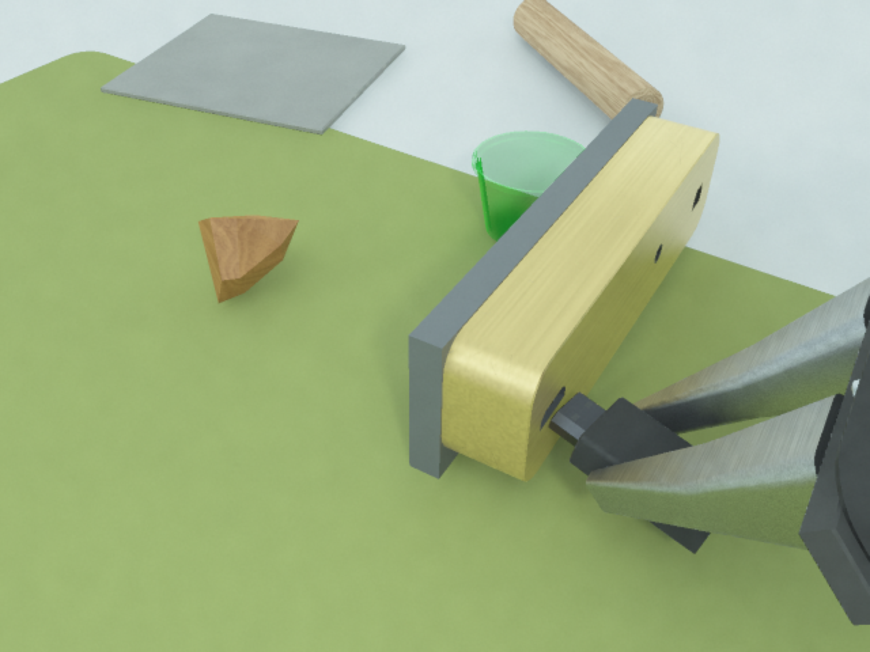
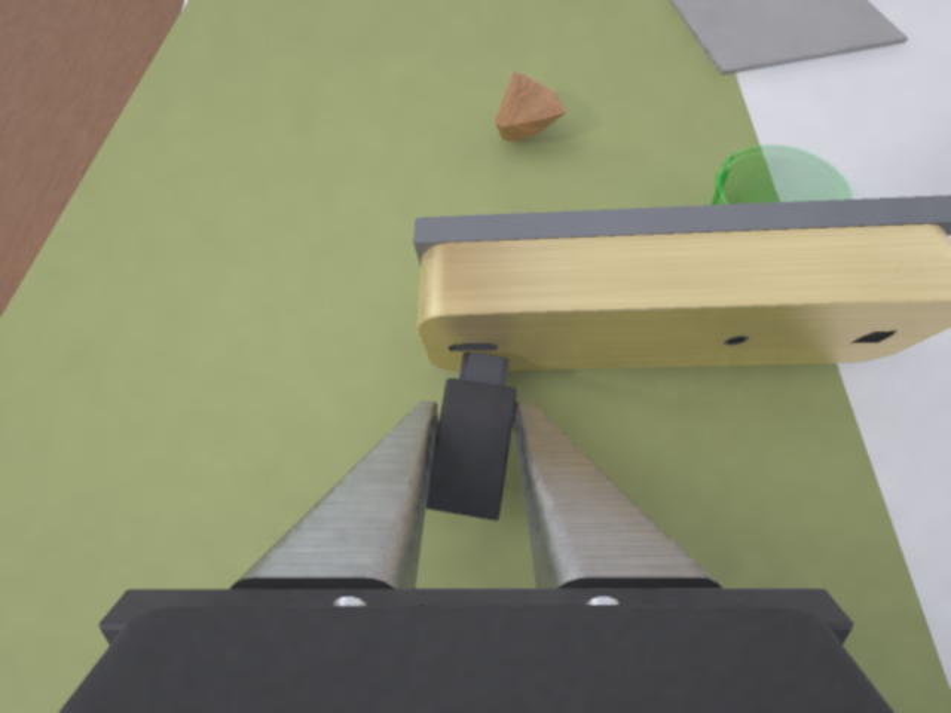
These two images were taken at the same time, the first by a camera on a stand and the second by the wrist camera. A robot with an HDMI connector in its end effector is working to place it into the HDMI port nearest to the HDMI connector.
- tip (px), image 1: (565, 406)
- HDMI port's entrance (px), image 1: (553, 405)
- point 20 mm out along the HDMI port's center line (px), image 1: (630, 436)
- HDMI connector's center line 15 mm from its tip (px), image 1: (615, 442)
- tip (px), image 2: (486, 356)
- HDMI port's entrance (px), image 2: (472, 347)
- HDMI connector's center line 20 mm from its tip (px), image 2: (475, 422)
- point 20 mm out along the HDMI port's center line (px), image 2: (472, 412)
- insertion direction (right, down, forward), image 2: [0.00, -0.91, 0.41]
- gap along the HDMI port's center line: 2 mm
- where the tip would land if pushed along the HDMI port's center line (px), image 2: (486, 350)
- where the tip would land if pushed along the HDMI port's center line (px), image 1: (558, 404)
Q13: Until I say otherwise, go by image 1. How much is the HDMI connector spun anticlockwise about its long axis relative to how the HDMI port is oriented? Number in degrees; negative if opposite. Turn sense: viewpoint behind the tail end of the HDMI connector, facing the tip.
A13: -3.4
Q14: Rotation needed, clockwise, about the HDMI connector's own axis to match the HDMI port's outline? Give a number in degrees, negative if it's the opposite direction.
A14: -3.4
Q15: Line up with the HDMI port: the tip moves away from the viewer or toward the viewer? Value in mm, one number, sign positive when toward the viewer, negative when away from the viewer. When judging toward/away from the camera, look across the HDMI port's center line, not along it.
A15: 5
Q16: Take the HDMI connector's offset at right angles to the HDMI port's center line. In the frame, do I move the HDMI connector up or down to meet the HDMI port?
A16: down
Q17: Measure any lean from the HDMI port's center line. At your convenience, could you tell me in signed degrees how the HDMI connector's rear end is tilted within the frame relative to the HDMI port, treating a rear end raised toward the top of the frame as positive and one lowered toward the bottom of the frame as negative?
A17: -13.8°
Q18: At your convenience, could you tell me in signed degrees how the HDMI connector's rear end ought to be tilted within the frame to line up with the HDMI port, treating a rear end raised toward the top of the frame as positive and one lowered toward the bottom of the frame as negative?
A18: +13.8°
